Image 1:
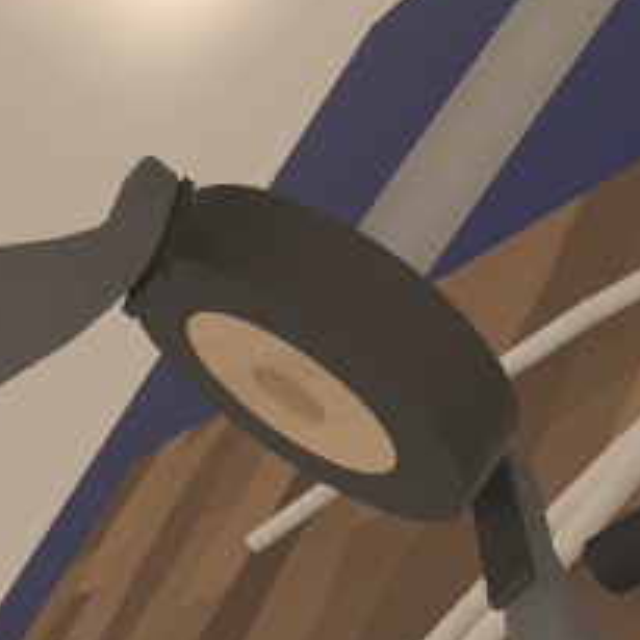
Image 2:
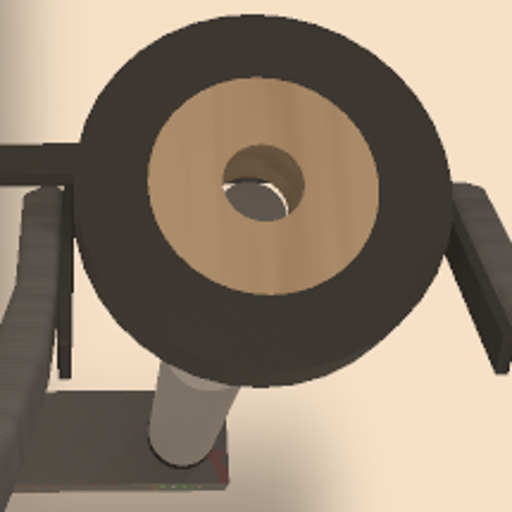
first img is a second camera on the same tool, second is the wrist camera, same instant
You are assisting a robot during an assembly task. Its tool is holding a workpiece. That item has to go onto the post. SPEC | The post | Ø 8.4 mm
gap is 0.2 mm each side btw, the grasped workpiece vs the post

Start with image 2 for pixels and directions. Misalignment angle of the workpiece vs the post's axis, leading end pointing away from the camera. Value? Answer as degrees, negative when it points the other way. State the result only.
1
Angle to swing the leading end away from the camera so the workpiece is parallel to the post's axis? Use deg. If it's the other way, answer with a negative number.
-1
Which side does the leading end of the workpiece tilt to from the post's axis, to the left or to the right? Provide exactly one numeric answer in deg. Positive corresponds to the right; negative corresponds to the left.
-2
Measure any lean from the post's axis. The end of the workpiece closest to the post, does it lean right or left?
It leans left.
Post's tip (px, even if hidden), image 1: (350, 310)
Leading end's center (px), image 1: (345, 318)
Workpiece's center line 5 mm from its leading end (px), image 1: (317, 356)
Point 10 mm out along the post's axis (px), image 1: (294, 388)
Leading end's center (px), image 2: (250, 212)
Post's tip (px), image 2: (250, 216)
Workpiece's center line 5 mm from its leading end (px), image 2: (256, 198)
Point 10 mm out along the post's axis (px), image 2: (260, 184)
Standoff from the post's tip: 0.9 mm
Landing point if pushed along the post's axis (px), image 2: (249, 215)
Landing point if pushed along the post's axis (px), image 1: (351, 311)
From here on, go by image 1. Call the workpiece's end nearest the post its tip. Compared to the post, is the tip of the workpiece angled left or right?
Right.
